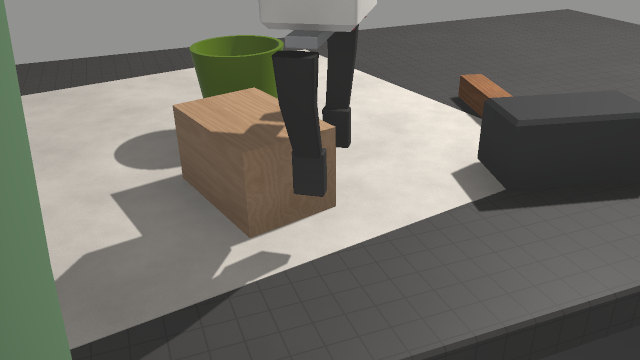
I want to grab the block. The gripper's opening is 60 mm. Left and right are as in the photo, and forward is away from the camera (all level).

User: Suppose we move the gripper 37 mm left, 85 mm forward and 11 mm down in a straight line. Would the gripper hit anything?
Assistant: Yes.
